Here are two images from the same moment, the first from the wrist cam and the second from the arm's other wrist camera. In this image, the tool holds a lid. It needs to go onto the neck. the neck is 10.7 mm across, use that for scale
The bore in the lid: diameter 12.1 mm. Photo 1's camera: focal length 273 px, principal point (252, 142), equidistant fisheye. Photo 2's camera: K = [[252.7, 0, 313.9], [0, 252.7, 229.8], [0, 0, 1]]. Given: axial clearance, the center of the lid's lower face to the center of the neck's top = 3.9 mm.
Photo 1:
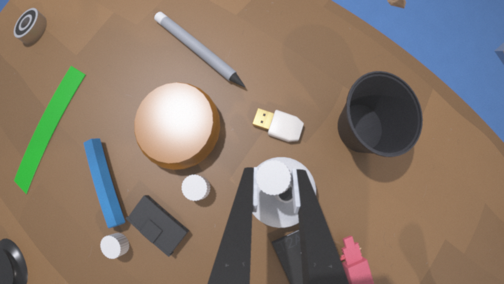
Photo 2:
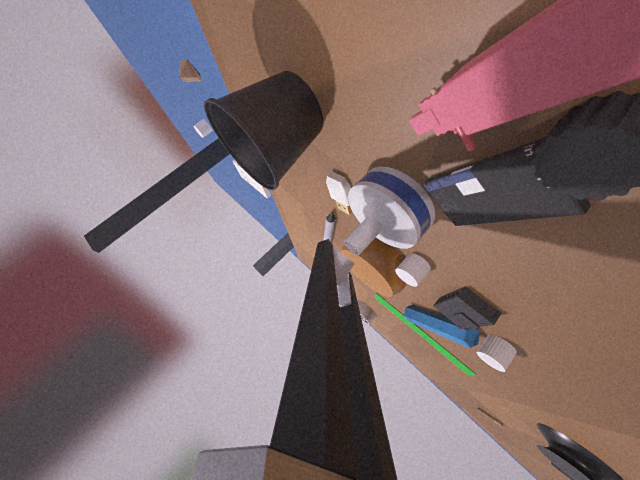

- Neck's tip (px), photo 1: (286, 193)
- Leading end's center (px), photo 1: (276, 178)
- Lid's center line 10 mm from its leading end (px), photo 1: (274, 177)
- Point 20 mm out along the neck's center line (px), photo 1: (291, 193)
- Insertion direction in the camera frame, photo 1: [-0.01, 0.17, 0.99]
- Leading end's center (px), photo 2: (341, 255)
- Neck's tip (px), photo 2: (351, 248)
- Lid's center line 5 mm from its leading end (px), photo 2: (336, 263)
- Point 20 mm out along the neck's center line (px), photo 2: (324, 275)
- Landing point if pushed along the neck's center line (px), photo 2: (346, 250)
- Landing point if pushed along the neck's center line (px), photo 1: (275, 178)

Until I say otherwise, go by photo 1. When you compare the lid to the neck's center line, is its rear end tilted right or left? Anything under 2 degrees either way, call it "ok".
Left

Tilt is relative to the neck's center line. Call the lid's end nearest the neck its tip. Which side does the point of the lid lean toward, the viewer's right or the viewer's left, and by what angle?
The viewer's right, 11°

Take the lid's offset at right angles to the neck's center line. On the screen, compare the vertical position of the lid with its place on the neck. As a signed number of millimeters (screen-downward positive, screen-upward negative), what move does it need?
+8 mm

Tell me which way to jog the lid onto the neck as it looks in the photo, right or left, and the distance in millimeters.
Right, 6 millimeters

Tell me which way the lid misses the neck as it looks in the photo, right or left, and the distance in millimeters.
Left, 6 millimeters

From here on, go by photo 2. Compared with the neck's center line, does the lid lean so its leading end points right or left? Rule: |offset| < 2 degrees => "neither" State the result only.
Left

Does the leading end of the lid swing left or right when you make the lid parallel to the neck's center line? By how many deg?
8 degrees right
